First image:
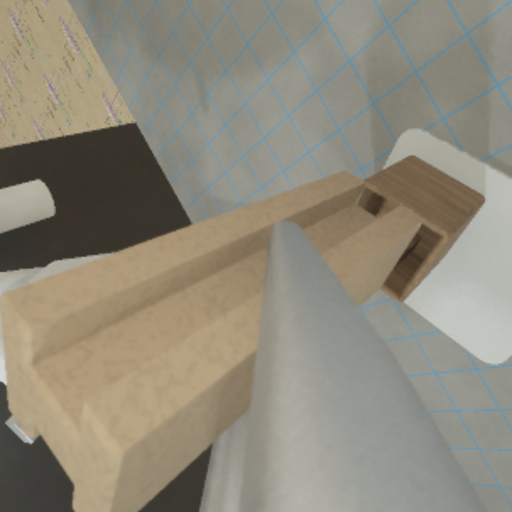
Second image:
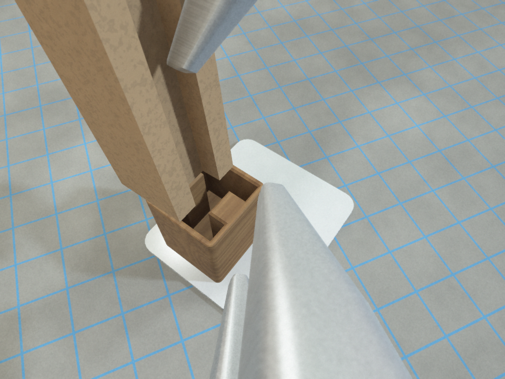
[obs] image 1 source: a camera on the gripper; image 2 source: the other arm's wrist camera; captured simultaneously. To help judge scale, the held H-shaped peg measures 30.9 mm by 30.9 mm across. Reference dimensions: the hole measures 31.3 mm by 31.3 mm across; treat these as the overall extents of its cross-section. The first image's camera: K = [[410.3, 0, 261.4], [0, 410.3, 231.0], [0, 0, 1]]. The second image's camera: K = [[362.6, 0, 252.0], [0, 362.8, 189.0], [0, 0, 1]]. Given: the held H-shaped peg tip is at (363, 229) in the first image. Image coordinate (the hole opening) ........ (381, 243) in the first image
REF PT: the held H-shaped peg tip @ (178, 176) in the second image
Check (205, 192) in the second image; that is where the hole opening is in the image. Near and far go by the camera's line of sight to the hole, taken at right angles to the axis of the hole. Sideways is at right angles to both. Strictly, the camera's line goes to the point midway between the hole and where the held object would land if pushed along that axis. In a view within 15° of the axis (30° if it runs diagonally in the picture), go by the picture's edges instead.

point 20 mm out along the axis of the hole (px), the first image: (354, 264)
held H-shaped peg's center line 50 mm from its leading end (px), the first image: (279, 282)
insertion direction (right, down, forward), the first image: [0.66, -0.35, 0.67]
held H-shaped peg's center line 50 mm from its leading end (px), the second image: (138, 66)
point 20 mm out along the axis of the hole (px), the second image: (200, 163)
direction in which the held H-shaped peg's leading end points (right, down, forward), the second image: [0.06, 0.59, 0.81]
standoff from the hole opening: 11 mm
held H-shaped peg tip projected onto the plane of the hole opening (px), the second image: (182, 191)
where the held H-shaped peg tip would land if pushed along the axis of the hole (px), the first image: (378, 219)

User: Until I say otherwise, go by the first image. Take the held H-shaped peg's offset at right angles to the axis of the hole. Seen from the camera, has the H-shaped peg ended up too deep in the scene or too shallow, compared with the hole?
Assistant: Too shallow

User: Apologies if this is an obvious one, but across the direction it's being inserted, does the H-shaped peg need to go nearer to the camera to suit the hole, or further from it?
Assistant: further

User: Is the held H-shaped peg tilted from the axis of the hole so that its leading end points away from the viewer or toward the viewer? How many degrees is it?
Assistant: away, 5.1°

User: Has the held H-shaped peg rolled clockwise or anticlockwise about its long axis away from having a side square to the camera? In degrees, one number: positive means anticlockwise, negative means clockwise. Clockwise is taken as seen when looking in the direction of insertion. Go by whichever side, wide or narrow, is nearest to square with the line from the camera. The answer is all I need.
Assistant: 25.3

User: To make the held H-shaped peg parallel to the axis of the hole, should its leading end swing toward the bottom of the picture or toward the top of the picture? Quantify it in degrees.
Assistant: up, 1.3°

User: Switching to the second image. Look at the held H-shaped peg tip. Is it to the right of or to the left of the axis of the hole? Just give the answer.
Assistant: left

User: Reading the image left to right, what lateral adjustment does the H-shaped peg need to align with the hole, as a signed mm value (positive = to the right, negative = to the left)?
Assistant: +9 mm
